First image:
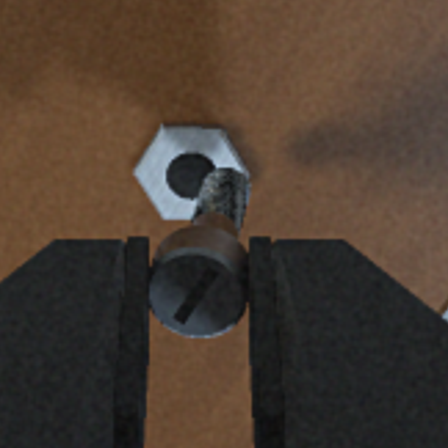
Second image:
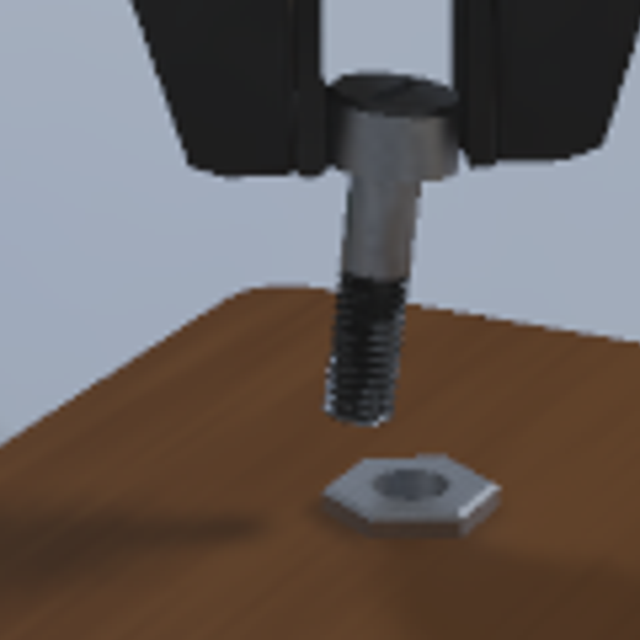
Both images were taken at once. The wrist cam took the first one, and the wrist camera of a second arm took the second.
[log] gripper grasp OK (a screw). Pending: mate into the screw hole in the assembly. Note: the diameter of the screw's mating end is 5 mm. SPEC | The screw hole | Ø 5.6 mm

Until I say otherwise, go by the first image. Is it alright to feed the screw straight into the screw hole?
Not yet. Swing the screw's tail end 6° right, pivoting on its tip. Shift the screw 3.7 mm left and 1.7 mm away from the camera. Then guide it straight in.
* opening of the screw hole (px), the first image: [191, 176]
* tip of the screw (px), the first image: [226, 187]
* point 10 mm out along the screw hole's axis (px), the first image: [188, 217]
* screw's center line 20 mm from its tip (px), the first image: [200, 280]
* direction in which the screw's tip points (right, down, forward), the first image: [0.14, -0.42, 0.90]
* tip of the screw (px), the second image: [358, 414]
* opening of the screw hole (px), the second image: [410, 484]
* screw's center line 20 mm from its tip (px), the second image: [391, 132]
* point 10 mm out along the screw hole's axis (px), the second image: [412, 349]
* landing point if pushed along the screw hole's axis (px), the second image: [357, 494]
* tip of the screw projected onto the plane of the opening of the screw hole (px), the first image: [227, 164]
